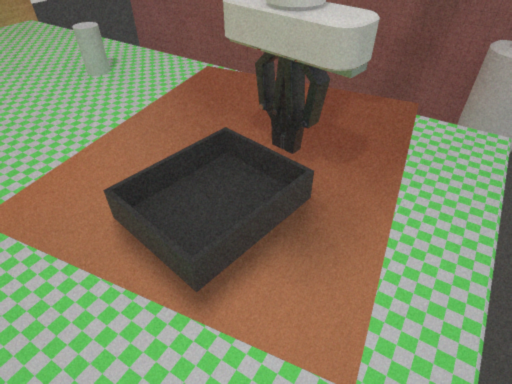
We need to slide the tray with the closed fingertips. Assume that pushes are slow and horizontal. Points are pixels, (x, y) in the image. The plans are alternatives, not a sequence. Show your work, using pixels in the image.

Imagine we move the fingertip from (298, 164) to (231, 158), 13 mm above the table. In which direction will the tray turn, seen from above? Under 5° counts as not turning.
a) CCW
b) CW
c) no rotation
Center of mass: (214, 198)
Looking along the push, its line passes 49 mm right of the center of mass.
Pushing on the right turns it counterclockwise.
Answer: a

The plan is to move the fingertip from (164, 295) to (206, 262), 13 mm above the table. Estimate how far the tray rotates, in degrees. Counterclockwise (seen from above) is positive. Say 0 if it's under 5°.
Center of mass: (214, 198)
Looking along the push, its line passes 44 mm right of the center of mass.
Pushing on the right turns it counterclockwise.
Answer: 7

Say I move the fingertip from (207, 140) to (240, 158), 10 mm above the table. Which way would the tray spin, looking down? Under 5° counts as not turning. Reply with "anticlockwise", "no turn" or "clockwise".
Center of mass: (214, 198)
Looking along the push, its line passes 51 mm left of the center of mass.
Pushing on the left turns it clockwise.
Answer: clockwise

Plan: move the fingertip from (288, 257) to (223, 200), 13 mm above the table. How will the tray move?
Center of mass: (214, 198)
Looking along the push, its line passes 2 mm right of the center of mass.
That leaves almost no lever to turn it.
Answer: It slides along with almost no turn.

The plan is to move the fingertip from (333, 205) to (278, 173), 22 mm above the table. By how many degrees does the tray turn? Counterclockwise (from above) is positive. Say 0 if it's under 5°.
Center of mass: (214, 198)
Looking along the push, its line passes 47 mm right of the center of mass.
Pushing on the right turns it counterclockwise.
Answer: 18

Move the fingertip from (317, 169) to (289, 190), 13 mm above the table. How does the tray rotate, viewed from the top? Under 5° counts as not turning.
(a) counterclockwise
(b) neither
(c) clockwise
Center of mass: (214, 198)
Looking along the push, its line passes 39 mm left of the center of mass.
Pushing on the left turns it clockwise.
Answer: c
